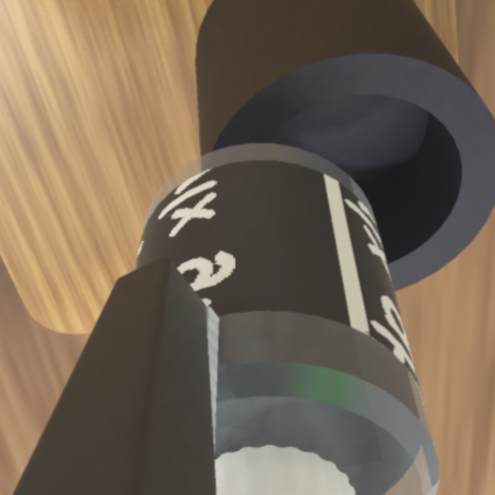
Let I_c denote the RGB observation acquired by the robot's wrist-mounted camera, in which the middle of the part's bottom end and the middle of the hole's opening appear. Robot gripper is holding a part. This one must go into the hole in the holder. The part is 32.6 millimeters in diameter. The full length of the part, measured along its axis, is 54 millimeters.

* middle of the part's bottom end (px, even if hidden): [258, 236]
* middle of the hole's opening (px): [353, 190]
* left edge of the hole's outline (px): [248, 214]
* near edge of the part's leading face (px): [235, 151]
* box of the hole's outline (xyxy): [245, 95, 461, 272]
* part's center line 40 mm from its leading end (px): [268, 483]
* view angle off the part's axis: 36.3°
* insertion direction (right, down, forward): [-0.06, -0.53, 0.85]
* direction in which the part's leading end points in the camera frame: [0.02, -0.48, 0.87]
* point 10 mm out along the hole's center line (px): [367, 230]
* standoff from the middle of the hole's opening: 11.2 mm
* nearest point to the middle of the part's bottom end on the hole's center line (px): [369, 235]
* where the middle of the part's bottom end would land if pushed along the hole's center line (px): [252, 190]
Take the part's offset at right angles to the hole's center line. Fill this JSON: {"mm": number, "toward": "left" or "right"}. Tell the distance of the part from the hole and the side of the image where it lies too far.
{"mm": 15.2, "toward": "left"}
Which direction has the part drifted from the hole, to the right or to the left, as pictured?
It has drifted to the left.
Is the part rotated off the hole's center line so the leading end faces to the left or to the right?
right
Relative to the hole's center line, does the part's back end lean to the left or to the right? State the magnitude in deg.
left, 3.4°
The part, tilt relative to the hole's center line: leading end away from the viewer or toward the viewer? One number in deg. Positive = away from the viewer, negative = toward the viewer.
3.7
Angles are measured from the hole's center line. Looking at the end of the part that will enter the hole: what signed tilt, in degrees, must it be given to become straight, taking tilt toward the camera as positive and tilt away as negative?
3.7°
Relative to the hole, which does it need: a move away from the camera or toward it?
away
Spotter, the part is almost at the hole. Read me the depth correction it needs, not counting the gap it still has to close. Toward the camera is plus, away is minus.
-4.4 mm
